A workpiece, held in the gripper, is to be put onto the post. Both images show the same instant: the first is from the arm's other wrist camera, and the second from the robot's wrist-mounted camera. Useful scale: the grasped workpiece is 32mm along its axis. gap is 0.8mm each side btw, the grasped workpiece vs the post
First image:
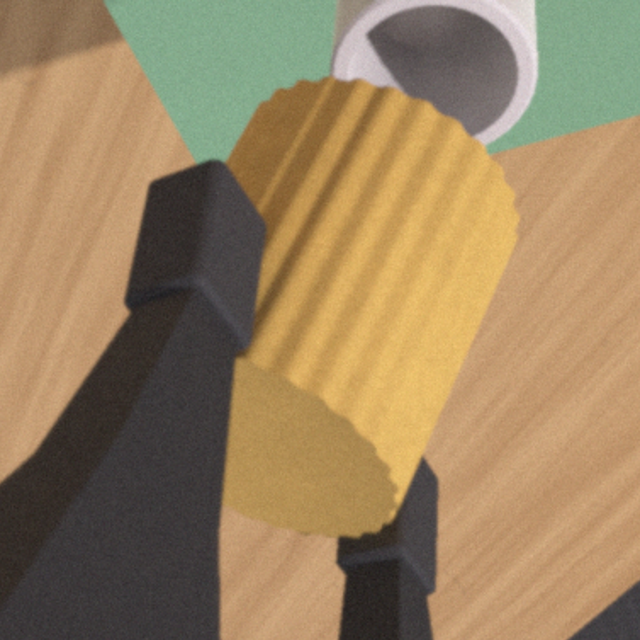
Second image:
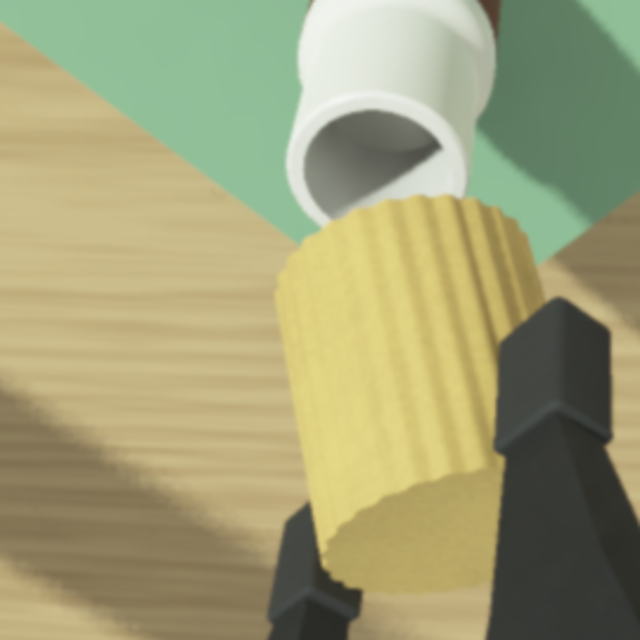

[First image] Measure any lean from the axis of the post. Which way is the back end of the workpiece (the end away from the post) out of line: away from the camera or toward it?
Away from the camera

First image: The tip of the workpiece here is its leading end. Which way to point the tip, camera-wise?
Away from the camera.

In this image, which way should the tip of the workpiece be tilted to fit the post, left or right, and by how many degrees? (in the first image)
Left, 19 degrees

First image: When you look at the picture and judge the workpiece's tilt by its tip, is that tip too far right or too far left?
The tip is too far right.

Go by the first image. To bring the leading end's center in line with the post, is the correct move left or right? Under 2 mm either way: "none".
Right

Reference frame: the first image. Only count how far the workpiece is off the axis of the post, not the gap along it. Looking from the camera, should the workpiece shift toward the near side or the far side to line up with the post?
Near side

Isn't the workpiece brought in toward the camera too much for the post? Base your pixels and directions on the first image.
No

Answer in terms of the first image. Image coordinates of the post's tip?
[432, 78]

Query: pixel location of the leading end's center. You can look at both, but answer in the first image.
[379, 189]

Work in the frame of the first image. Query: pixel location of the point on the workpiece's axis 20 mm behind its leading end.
[299, 345]

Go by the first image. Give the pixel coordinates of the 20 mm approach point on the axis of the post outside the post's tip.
[429, 209]

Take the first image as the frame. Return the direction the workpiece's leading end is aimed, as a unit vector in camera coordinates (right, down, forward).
[0.41, -0.80, 0.44]

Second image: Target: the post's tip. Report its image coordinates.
[377, 176]

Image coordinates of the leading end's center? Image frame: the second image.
[403, 281]

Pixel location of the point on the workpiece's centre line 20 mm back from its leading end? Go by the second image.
[439, 436]

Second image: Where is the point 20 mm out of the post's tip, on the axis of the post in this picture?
[357, 289]

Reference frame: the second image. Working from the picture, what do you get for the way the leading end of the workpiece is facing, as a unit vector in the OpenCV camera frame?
[-0.18, -0.89, 0.41]

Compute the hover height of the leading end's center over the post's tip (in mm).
14.5

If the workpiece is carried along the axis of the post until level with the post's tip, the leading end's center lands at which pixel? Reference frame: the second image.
[415, 201]

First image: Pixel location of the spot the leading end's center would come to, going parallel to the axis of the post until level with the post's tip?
[384, 97]

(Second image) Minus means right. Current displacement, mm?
-4.8 mm

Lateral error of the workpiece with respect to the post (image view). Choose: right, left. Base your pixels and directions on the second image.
Right
